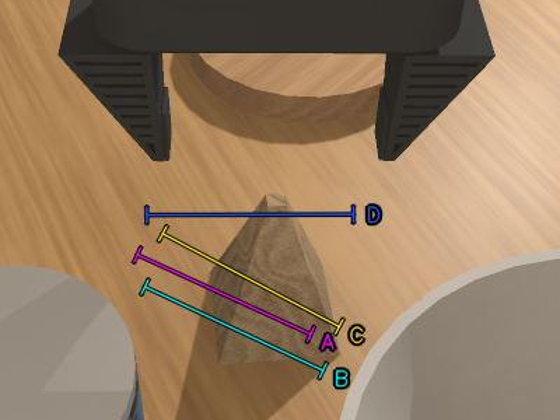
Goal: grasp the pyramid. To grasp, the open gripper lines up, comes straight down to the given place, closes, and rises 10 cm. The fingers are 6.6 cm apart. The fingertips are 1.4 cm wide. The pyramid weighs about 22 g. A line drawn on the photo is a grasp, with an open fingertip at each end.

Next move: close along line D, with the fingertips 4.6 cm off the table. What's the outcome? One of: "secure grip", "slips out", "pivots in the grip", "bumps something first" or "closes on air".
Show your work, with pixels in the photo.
Open fingertips: (146, 215) and (353, 214)
Way in: clear.
The fingers overlap it by 0.9 cm from their tips.
Width at the pads: 1.1 cm
Once gripped, the pads press on it about 20° from head-on.
Weight: about 22 g
Center of mass: (273, 282), 0.1 cm horizontally from the middle of where it's gripped
The pads can hold that.
Answer: secure grip
